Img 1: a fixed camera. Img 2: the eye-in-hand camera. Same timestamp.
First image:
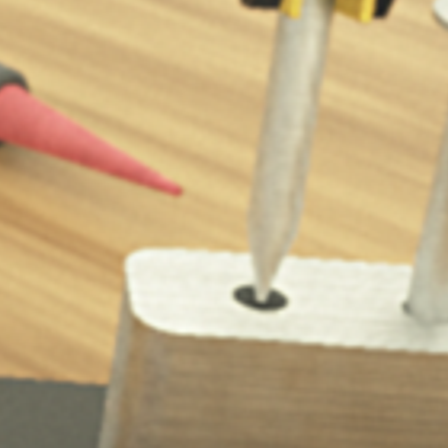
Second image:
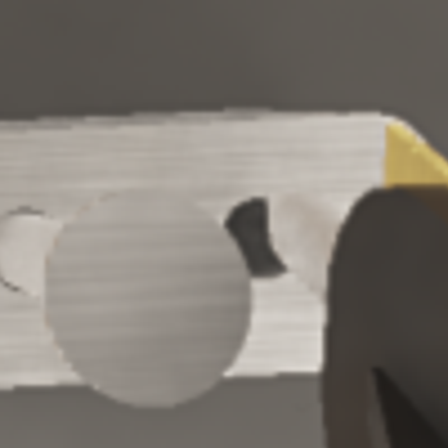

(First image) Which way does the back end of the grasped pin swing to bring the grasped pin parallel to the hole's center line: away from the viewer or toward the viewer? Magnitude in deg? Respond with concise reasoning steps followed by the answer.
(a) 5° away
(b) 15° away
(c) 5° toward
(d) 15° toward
If it were straight, the grasped pin would be seen about 62° from end-on
It's seen about 77° from end-on
Its back end leans 77 - 62 = 15° away from the viewer, so its tip points toward the viewer
Answer: d

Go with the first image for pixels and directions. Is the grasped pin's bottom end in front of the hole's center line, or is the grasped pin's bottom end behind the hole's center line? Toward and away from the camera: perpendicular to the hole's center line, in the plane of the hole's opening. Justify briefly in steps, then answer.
The first image: tip at [260, 300], hole at [260, 297]
The second image: tip at [272, 194], hole at [261, 238]
Let g be the gap along the axis, d the offset away from the first image's camera, and s the offset to the right in the first image
s ≈ 0.1 mm
In the first image it looks -0.3 mm out along the axis: 0.88 g + 0.47 d = -0.3
In the second image it looks -3.1 mm across the axis (down is positive): 1.0 d + 0.06 s = -3.1
Solving: g = 1.3 mm, d = -3.1 mm
Answer: in front

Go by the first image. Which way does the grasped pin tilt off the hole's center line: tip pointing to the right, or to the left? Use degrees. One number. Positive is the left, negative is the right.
-1

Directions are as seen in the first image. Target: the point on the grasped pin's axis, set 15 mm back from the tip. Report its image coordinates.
[283, 152]

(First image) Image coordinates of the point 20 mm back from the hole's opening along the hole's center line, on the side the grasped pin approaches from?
[293, 117]

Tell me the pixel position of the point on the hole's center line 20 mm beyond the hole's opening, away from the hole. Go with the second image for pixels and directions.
[369, 263]

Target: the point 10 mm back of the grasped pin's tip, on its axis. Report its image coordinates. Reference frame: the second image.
[320, 243]

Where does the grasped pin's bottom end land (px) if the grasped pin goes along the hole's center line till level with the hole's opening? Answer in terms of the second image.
[265, 193]

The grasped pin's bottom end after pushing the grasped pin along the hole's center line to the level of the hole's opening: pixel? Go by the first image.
[258, 312]

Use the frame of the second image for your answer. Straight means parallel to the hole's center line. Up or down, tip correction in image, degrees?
Down 15°
